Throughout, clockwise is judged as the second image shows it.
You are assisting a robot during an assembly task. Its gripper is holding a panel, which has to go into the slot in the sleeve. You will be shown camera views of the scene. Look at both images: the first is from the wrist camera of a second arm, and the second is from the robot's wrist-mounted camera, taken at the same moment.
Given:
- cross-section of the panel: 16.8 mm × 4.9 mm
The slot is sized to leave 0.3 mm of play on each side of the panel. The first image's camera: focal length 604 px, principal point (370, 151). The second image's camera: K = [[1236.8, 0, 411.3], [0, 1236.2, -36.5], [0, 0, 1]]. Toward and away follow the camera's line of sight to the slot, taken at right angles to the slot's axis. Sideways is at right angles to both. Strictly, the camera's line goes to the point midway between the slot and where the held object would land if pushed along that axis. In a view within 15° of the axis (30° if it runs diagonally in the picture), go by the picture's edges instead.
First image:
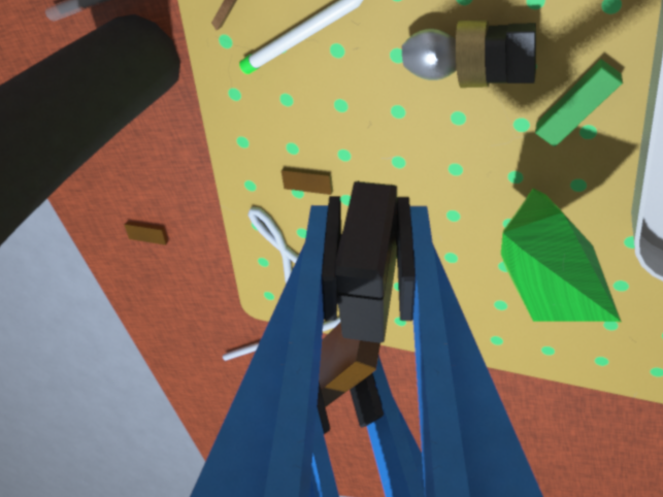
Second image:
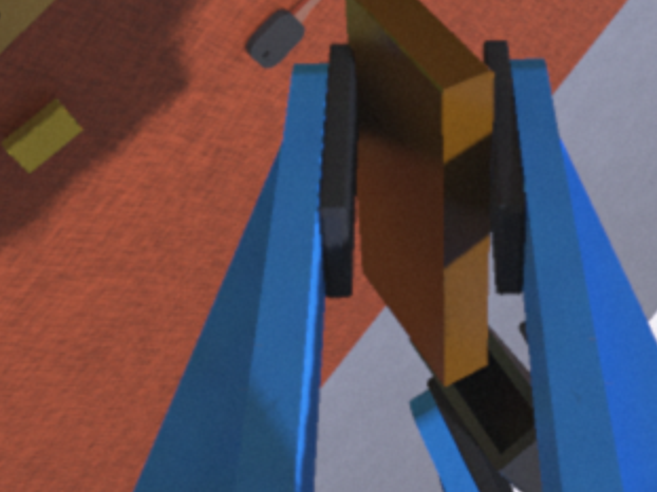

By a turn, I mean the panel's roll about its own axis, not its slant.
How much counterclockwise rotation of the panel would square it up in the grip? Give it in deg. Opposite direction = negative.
-30
